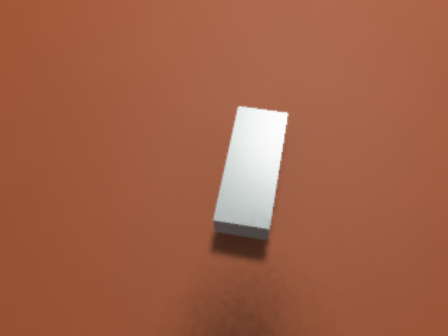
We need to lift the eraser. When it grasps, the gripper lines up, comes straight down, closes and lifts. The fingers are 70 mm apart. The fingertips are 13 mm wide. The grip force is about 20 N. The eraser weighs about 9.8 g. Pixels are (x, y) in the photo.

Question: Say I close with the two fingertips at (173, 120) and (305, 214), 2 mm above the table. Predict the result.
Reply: It's held firmly, and lifts cleanly.
